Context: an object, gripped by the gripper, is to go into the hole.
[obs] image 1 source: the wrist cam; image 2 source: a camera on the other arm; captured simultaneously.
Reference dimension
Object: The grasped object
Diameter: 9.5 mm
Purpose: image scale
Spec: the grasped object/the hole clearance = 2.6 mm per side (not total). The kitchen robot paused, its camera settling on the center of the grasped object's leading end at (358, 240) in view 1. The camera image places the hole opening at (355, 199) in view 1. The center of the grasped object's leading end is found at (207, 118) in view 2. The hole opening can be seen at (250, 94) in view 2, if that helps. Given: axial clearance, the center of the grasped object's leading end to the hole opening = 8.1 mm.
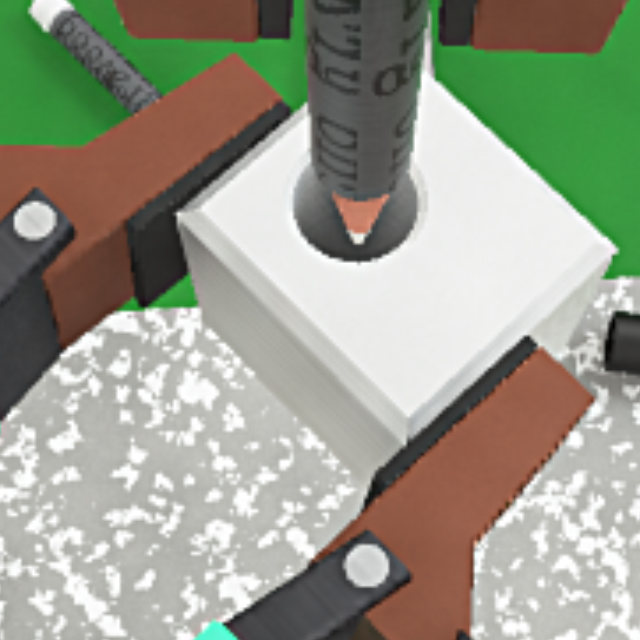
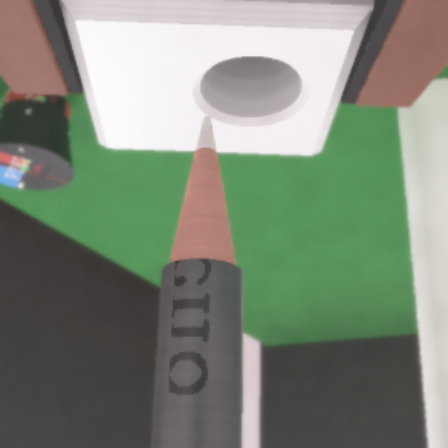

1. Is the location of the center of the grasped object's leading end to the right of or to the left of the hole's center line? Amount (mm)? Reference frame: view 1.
Right, 1 mm
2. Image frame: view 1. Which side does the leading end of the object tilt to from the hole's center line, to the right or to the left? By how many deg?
Right, 1°
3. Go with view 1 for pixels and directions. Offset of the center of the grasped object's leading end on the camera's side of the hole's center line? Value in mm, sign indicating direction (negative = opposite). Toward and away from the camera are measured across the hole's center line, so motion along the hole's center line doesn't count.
8
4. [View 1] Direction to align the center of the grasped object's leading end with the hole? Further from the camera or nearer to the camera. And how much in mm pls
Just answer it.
Further, 8 mm
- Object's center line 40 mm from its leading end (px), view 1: (364, 55)
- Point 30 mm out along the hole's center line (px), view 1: (362, 72)
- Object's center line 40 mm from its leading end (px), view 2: (197, 439)
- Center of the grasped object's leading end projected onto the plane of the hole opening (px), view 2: (209, 67)
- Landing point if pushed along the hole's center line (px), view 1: (356, 267)
